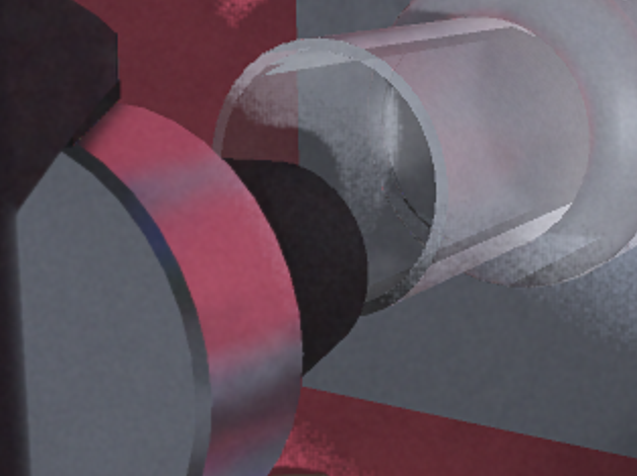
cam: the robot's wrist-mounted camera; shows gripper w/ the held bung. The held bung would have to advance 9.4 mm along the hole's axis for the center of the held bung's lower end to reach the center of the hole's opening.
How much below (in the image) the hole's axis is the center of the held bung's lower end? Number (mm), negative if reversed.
8
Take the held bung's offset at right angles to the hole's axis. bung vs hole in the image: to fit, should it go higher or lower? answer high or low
high
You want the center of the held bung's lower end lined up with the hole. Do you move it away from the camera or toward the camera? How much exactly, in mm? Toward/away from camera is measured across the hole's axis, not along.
toward, 3 mm
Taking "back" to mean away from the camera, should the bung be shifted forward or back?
forward
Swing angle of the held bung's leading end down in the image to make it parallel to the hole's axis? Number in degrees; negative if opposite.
0
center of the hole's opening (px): (323, 180)
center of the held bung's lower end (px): (283, 259)
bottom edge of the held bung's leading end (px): (314, 354)
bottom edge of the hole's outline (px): (363, 302)
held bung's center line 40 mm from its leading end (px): (44, 347)
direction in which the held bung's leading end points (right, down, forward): [0.54, -0.19, 0.82]
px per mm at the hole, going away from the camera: 6.4
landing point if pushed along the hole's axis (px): (325, 244)
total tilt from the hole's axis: 0 deg
